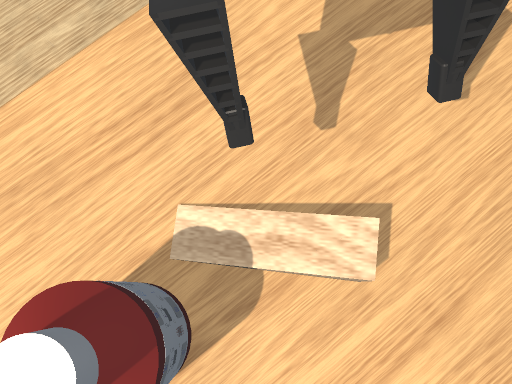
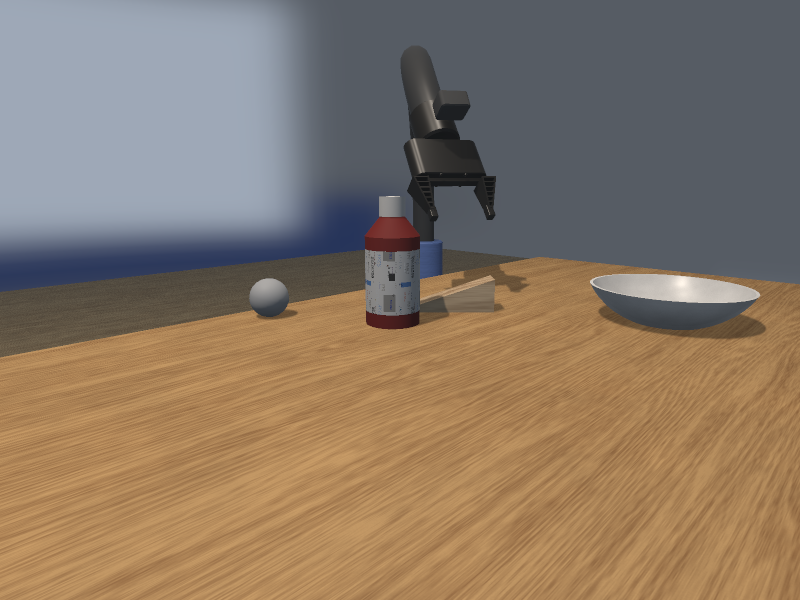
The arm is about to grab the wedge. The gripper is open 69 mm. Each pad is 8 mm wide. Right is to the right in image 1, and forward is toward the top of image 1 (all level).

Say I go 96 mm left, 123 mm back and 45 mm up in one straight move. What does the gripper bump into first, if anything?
The bottle
